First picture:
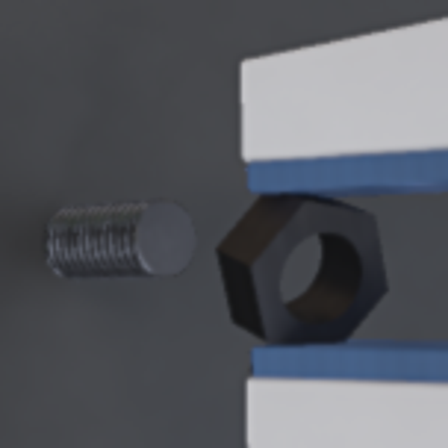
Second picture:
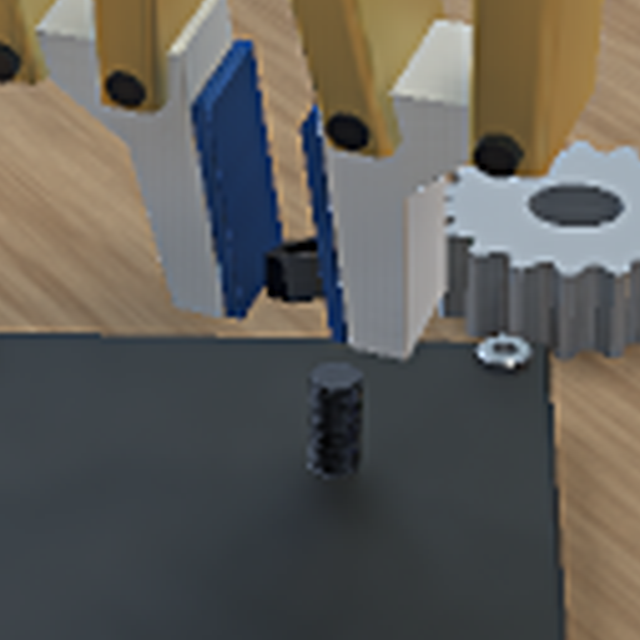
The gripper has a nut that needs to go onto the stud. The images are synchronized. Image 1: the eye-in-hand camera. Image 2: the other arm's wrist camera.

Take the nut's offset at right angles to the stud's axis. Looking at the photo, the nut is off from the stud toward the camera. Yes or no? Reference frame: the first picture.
No

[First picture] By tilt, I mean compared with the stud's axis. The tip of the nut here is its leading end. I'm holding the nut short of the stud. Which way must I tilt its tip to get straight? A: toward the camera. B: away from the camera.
A

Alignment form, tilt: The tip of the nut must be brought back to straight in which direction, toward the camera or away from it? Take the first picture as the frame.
The tip must be brought back 12° toward the camera.

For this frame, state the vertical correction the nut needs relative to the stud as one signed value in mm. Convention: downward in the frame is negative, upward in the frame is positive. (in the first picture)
+2 mm

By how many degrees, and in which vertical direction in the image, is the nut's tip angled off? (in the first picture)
15° up

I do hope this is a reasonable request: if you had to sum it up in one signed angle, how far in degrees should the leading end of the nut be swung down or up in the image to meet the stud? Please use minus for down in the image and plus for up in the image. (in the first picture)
-15°
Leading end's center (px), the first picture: [281, 259]
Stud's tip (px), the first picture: [167, 238]
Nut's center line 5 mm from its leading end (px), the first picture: [321, 278]
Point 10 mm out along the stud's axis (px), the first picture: [259, 234]
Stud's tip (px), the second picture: [335, 375]
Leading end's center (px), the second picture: [318, 291]
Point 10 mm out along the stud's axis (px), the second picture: [336, 296]
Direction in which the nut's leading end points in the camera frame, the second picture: [0.19, 0.96, 0.22]
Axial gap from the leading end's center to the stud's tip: 11 mm
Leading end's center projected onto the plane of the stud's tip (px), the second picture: [317, 376]
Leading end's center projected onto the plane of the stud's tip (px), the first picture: [179, 262]

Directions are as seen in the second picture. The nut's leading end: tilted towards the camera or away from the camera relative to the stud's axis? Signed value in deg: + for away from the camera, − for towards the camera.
-17

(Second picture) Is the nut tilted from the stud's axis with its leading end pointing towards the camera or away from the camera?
Towards
